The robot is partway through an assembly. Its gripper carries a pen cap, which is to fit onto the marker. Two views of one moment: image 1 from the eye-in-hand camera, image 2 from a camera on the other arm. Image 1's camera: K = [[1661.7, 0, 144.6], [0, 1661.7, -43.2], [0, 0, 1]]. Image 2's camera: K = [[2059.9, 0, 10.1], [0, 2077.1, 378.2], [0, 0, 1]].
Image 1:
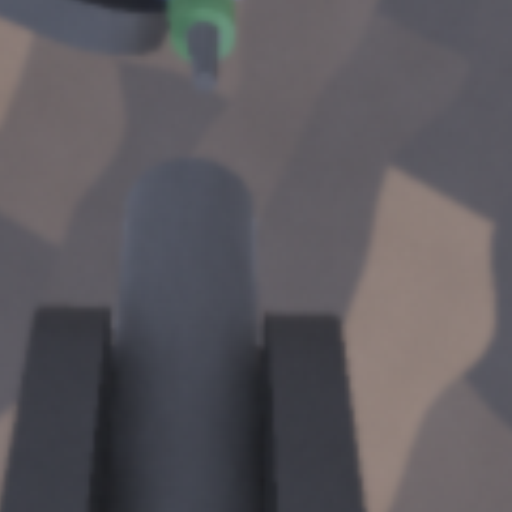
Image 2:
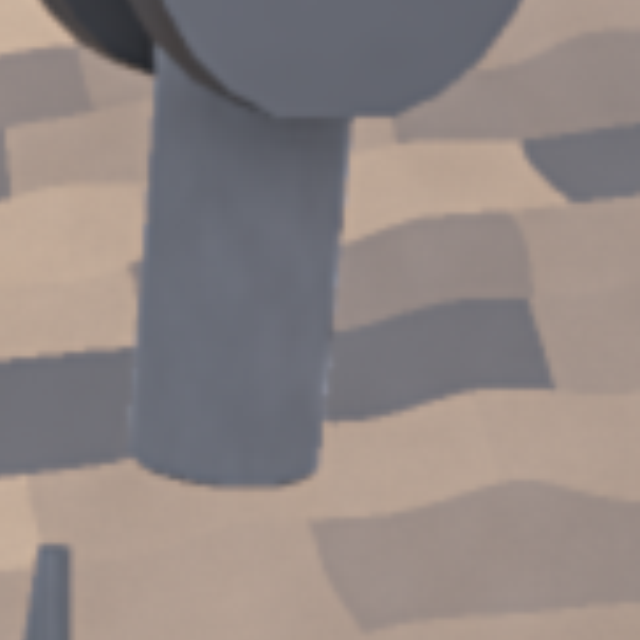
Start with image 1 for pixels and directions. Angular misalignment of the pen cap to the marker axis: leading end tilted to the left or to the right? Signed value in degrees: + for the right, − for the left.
2

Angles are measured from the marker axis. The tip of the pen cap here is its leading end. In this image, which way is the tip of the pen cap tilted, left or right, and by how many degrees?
Right, 2 degrees

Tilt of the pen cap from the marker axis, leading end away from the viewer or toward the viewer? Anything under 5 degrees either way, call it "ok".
ok

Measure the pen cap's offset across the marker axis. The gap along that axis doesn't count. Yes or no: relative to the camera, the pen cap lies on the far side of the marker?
Yes

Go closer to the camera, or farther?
Closer.
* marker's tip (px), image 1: (205, 82)
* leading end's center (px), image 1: (190, 209)
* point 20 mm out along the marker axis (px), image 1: (213, 234)
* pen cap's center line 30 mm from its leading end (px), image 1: (183, 480)
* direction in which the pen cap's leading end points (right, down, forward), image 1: [0.04, -0.45, 0.89]
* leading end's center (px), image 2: (222, 461)
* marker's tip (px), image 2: (54, 548)
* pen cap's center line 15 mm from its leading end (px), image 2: (246, 186)
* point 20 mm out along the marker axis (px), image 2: (80, 176)
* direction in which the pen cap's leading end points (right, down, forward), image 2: [-0.06, 0.97, 0.25]
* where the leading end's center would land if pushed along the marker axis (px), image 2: (215, 547)
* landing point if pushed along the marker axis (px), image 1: (189, 174)
